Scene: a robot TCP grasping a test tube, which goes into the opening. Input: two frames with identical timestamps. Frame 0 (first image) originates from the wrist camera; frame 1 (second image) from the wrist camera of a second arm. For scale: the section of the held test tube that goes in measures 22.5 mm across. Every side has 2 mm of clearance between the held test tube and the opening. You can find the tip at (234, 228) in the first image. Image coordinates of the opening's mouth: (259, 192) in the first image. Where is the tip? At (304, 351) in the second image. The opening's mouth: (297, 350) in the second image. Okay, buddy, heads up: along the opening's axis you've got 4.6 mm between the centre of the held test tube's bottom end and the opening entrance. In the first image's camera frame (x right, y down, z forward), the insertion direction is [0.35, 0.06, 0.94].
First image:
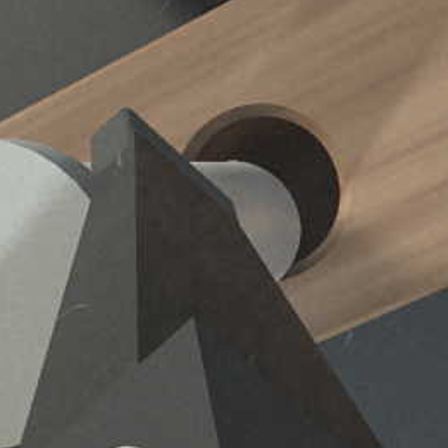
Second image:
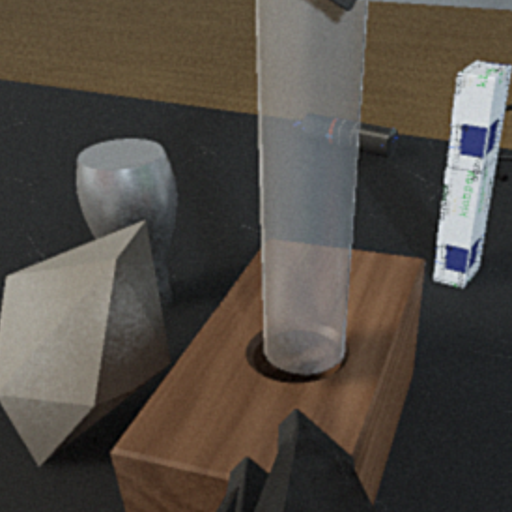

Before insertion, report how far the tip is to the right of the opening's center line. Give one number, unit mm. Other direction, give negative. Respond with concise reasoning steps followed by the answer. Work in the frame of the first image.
Tip at (234, 228), opening at (259, 192)
Gap along the axis ≈ 4.6 mm
Pushed straight in, it lands at (239, 227)
Its miss has a component of 20.4 px to the left
Scale that way ≈ 5.79 px/mm
Offset = 20.4 / 5.79 = 3.5 mm
So: -3.5
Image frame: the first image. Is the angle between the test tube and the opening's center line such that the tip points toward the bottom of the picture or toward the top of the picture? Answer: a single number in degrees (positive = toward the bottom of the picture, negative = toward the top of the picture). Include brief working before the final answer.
Tip at (234, 228)
50 mm back along its center line: (157, 247)
If it were straight, that would be at (152, 237)
The difference has a component of 9.9 px toward the bottom of the picture
At about 7.6 px/mm, that's 9.9 / 7.6 = 1.3 mm
Its tail end leans asin(1.3 / 50) = 1° that way, so its tip points toward the top of the picture
So: -1
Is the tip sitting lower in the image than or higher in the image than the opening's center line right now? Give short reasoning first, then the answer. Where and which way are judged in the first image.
Tip at (234, 228), opening at (259, 192)
Gap along the axis ≈ 4.6 mm
Pushed straight in, it lands at (239, 227)
Its miss has a component of 35.2 px toward the bottom of the picture
Scale that way ≈ 5.86 px/mm
Offset = 35.2 / 5.86 = 6.0 mm
So: lower
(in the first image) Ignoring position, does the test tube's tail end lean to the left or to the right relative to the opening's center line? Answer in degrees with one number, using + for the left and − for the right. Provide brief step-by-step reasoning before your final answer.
Tip at (234, 228)
50 mm back along its center line: (157, 247)
If it were straight, that would be at (152, 237)
The difference has a component of 5.4 px to the right
At about 7.3 px/mm, that's 5.4 / 7.3 = 0.7 mm
Its tail end leans asin(0.7 / 50) = 1° that way, so its tip points to the left
So: -1
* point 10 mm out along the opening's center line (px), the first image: (247, 192)
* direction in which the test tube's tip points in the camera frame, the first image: [0.33, 0.03, 0.94]
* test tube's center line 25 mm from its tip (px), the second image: (305, 273)
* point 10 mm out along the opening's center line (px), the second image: (296, 322)
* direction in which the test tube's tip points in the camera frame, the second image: [-0.01, 0.78, 0.63]
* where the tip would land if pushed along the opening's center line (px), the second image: (304, 364)
